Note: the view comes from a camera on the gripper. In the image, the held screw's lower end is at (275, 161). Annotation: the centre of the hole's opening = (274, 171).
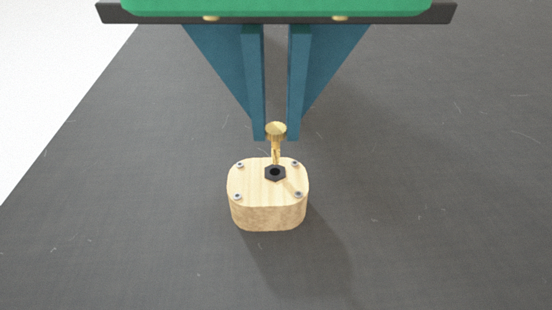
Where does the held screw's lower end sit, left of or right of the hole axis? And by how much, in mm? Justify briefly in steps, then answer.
Leading end at (275, 161), hole at (274, 171)
Gap along the axis ≈ 4.8 mm
Pushed straight in, it lands at (275, 168)
Its miss has a component of 0.8 px right
Scale that way ≈ 2.0 px/mm
Offset = 0.8 / 2.0 = 0.4 mm
So: right, 0.4 mm

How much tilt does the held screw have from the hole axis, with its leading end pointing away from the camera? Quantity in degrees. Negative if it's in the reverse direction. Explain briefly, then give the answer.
Leading end at (275, 161)
20 mm back along its center line: (275, 129)
If it were straight, that would be at (275, 129)
The difference has a component of 0.0 px farther from the camera
At about 1.43 px/mm, that's 0.0 / 1.43 = 0.0 mm
Its upper end leans asin(0.0 / 20) = 0° that way
So: 0

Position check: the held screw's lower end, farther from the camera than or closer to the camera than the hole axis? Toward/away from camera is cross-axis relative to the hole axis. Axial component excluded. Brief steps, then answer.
Leading end at (275, 161), hole at (274, 171)
Gap along the axis ≈ 4.8 mm
Pushed straight in, it lands at (275, 168)
Its miss has a component of 3.0 px farther from the camera
Scale that way ≈ 1.47 px/mm
Offset = 3.0 / 1.47 = 2.0 mm
So: farther

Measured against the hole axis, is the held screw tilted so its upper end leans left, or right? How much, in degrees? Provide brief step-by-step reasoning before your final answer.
Leading end at (275, 161)
20 mm back along its center line: (275, 129)
If it were straight, that would be at (275, 129)
The difference has a component of 0.0 px left
At about 2.28 px/mm, that's 0.0 / 2.28 = 0.0 mm
Its upper end leans asin(0.0 / 20) = 0° that way
So: 0°
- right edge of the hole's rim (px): (280, 171)
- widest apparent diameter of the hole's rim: 11 px
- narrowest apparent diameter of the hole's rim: 8 px
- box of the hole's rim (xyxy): [269, 167, 280, 175]
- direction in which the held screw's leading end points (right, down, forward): [0.00, 0.72, 0.69]
